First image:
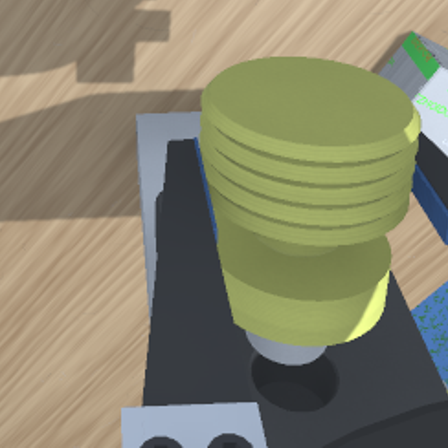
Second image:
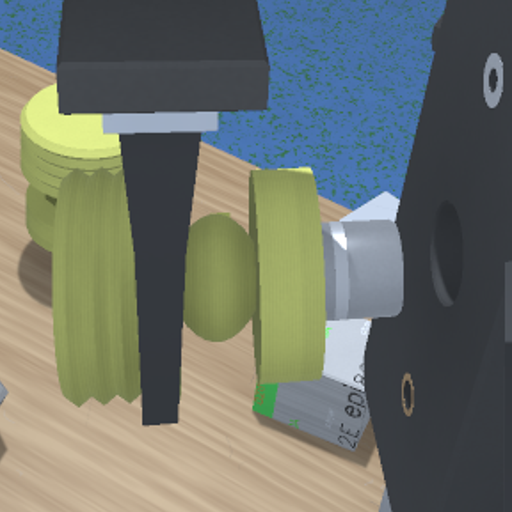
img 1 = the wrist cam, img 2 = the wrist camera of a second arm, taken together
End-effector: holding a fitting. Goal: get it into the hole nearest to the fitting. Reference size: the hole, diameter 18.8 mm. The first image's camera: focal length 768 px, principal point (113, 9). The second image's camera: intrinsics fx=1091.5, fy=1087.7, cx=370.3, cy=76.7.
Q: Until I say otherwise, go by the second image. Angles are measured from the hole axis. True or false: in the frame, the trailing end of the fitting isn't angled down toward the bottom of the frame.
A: False
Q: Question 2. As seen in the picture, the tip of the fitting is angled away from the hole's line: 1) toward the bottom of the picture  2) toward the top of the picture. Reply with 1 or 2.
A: 2
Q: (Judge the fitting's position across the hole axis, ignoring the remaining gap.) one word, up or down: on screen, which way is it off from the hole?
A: down
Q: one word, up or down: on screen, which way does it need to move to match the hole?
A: up
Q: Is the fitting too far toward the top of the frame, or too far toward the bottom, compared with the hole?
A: Too far toward the bottom
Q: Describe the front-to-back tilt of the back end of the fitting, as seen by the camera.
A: Leaning away from the camera
